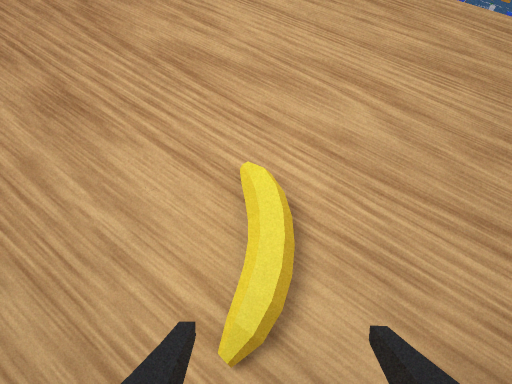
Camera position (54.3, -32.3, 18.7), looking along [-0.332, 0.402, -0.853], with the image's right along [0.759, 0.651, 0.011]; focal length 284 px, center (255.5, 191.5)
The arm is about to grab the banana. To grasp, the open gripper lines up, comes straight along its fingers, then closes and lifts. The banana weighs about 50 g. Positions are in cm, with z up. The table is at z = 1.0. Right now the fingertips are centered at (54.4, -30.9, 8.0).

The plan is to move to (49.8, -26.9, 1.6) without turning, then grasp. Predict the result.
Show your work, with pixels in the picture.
Open fingertips: (209, 236) and (301, 238)
Their height above the table: 0.6 cm
Way in: clear.
The fingers overlap it by 2.8 cm from their tips.
Width at the pads: 2.9 cm
Once gripped, the pads press on it about 5° from head-on.
Weight: about 50 g
Center of mass: (263, 243)
The pads can hold that.
Answer: It's held firmly, and lifts cleanly.

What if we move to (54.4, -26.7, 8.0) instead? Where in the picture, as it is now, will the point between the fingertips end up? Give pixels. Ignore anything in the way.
(346, 243)

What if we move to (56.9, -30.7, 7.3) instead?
(343, 383)
